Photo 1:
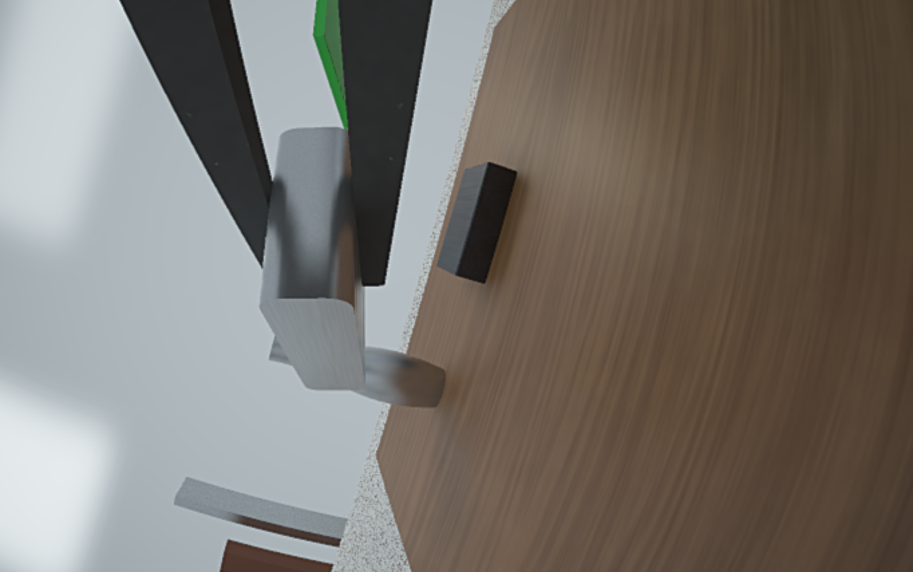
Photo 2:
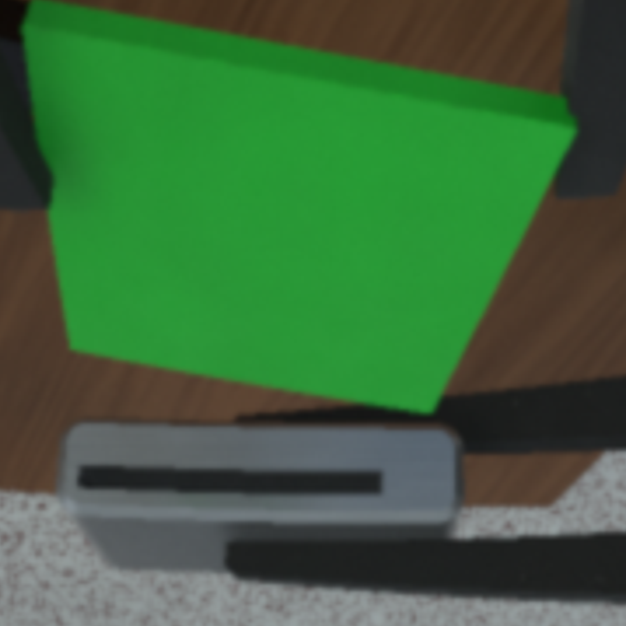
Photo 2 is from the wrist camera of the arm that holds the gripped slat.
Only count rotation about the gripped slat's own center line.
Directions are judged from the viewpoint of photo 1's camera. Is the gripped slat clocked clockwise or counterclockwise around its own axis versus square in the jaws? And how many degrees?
Counterclockwise, 7 deg
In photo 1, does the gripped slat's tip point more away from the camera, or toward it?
Toward
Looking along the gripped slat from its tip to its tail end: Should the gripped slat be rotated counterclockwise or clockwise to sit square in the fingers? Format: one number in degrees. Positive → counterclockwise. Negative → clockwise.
-7
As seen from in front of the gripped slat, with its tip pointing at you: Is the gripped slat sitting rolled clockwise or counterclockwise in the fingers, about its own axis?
Counterclockwise
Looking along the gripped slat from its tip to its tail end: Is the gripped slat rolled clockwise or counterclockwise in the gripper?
Counterclockwise
